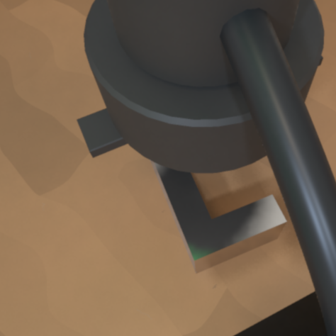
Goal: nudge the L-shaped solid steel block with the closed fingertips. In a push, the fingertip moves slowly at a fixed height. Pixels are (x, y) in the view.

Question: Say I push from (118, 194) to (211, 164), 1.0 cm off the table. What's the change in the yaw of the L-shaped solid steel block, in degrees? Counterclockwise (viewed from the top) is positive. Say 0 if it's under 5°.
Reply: -41
